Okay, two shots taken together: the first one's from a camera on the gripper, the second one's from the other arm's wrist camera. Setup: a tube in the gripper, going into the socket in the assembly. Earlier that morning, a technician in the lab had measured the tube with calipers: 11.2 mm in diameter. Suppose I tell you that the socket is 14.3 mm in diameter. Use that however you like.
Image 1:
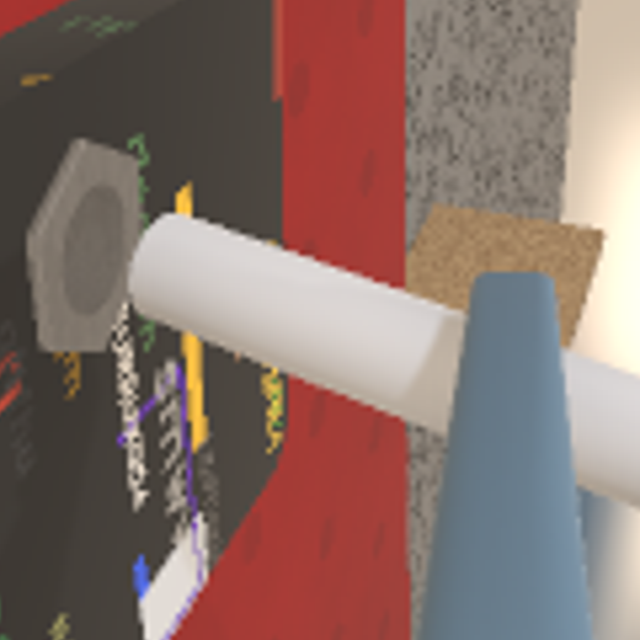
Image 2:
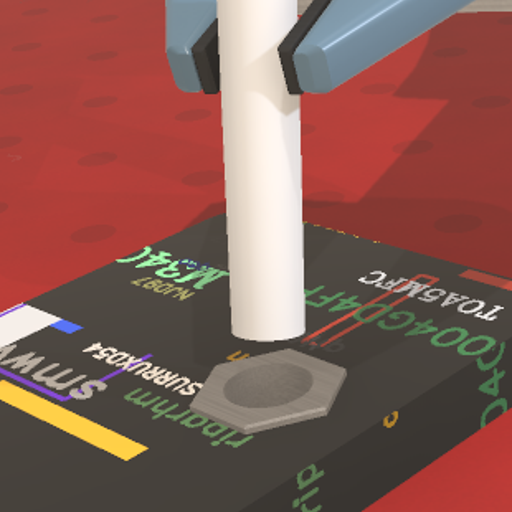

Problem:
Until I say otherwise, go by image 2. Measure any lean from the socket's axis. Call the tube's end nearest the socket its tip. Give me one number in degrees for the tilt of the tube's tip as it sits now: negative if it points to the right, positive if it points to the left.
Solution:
+7°
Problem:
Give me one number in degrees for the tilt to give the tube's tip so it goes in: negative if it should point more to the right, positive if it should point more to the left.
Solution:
-7°
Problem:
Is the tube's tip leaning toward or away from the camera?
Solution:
It's leaning toward the camera.
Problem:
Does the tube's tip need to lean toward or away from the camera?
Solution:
It needs to lean away from the camera.
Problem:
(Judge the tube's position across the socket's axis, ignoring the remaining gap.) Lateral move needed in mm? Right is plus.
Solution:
-1.4 mm
